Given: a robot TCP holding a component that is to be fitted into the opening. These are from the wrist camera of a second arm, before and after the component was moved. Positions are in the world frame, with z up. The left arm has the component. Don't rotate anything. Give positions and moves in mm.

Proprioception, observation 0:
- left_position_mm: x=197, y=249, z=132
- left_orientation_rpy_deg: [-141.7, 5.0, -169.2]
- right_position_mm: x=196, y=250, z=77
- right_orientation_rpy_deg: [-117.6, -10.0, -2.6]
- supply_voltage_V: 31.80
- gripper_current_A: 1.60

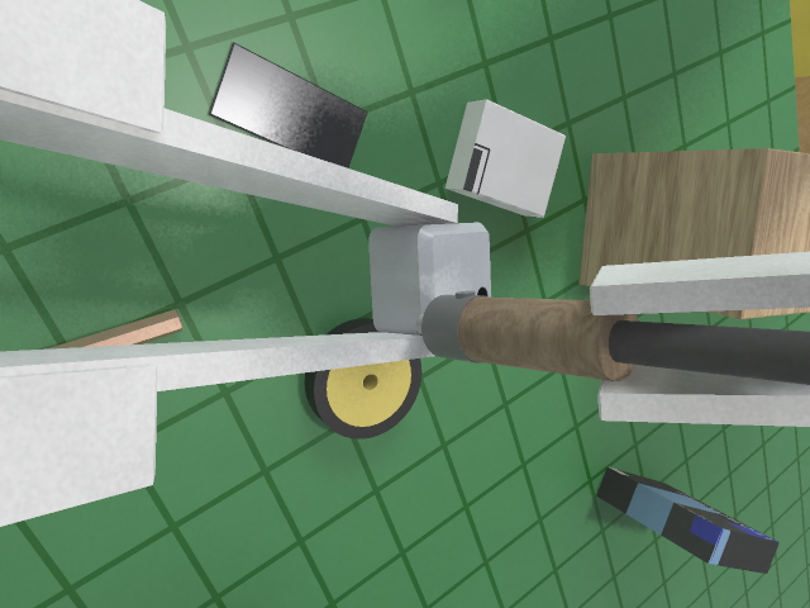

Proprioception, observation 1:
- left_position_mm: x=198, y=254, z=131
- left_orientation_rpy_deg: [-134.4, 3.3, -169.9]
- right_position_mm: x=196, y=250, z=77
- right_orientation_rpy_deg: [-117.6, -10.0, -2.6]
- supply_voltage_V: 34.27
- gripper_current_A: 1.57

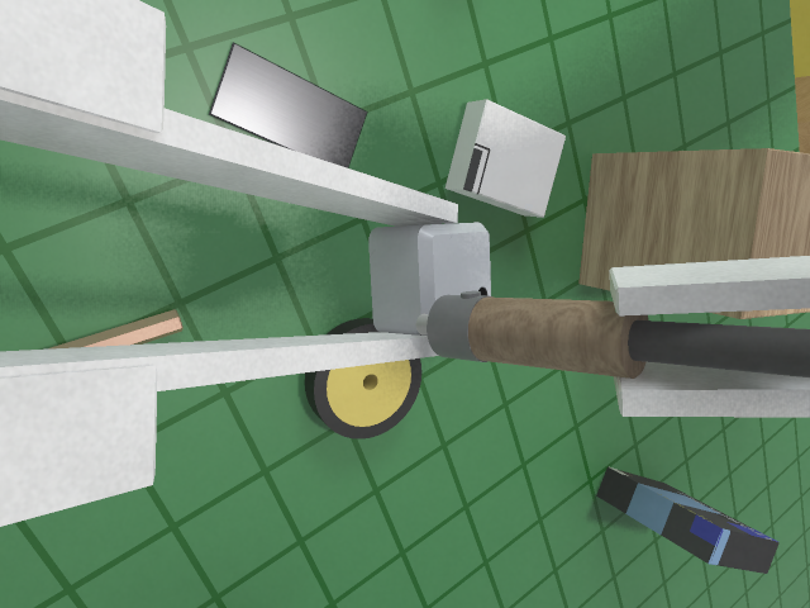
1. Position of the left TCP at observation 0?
x=197, y=249, z=132

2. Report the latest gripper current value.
1.57 A
